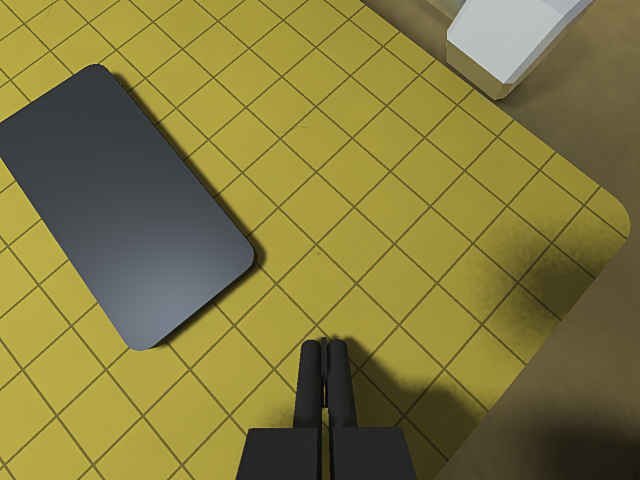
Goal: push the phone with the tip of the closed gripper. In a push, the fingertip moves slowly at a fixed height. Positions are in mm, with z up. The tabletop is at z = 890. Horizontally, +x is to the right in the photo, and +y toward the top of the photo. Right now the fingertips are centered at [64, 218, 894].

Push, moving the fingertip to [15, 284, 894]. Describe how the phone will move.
It slides, and turns counterclockwise by about 15° (seen from above).

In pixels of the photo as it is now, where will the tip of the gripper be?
[223, 208]

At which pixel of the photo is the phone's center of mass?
[121, 195]

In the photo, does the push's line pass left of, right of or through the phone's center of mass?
Right of it
